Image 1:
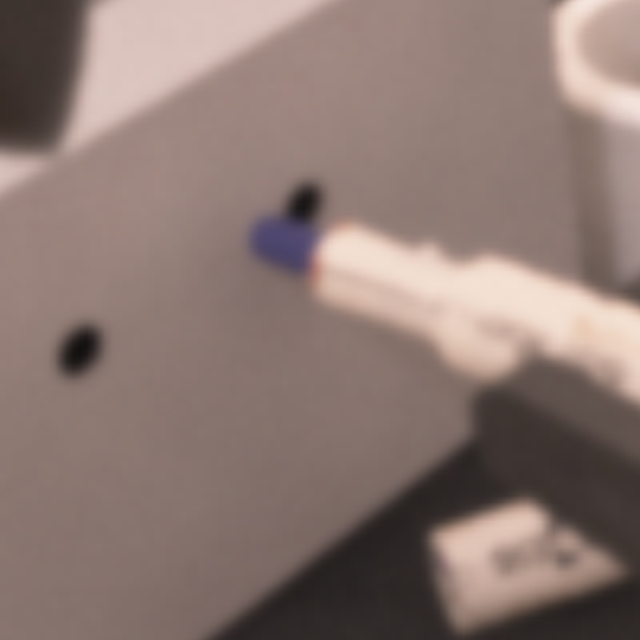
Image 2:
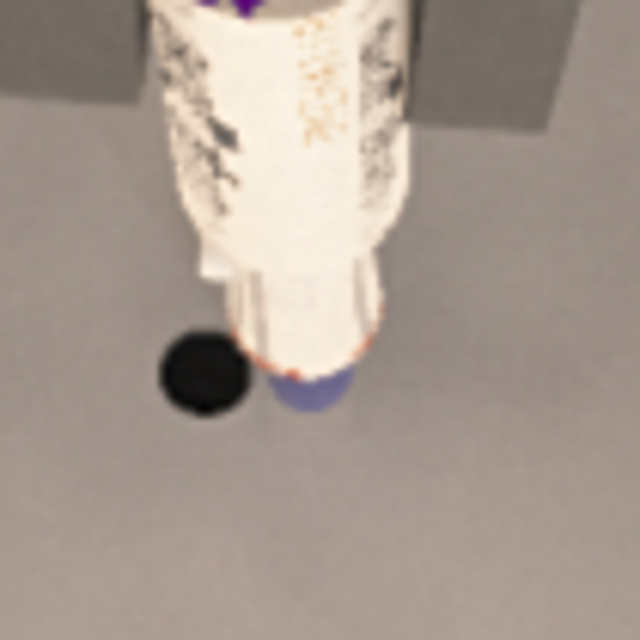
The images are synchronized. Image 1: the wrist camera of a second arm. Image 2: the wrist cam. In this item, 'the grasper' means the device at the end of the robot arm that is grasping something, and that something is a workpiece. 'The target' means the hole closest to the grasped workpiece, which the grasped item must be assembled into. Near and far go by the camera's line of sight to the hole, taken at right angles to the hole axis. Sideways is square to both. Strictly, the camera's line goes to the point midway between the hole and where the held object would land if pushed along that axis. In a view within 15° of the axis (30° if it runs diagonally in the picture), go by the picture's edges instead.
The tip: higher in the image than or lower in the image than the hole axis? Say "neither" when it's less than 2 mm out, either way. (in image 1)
Lower
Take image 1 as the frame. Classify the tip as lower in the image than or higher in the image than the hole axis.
Lower
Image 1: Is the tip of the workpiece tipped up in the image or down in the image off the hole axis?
Down
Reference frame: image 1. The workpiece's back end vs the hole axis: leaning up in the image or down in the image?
Up
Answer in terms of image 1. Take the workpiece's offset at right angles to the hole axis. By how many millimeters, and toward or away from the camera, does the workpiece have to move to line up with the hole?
3 mm away from the camera.
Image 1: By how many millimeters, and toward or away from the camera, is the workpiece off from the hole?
3 mm toward the camera.
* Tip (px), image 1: x=265, y=236
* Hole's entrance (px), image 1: x=303, y=206
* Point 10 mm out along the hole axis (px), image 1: x=384, y=246
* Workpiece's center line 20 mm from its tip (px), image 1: x=439, y=299
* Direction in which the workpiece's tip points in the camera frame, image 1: [-0.80, -0.22, 0.56]
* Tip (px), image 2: x=310, y=372
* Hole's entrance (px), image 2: x=205, y=372
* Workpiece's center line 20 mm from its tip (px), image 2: x=297, y=208
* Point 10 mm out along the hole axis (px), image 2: x=204, y=280
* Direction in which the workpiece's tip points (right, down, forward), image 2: [0.01, 0.46, 0.89]
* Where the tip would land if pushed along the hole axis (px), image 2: x=310, y=378
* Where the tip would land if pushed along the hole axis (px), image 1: x=260, y=234
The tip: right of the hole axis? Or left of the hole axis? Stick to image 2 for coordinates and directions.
Right
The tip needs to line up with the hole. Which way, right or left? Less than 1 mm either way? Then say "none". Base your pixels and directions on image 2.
Left
